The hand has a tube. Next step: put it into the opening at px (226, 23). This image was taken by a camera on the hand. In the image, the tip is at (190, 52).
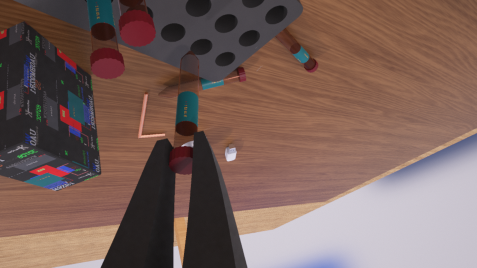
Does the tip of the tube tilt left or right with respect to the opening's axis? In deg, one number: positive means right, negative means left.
9
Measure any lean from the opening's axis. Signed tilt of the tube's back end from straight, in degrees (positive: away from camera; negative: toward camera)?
-17°
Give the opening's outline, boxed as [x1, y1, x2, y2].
[214, 14, 237, 32]
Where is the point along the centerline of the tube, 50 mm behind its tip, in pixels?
(187, 116)
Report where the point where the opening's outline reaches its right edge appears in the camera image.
(237, 20)
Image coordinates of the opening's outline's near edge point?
(224, 14)
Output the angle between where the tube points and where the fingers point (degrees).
0°
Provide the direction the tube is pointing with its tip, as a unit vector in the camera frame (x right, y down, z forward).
[-0.06, -0.76, 0.65]
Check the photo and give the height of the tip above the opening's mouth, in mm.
10.6 mm
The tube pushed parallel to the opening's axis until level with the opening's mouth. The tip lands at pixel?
(186, 38)
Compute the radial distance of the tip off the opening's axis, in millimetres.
24.3 mm
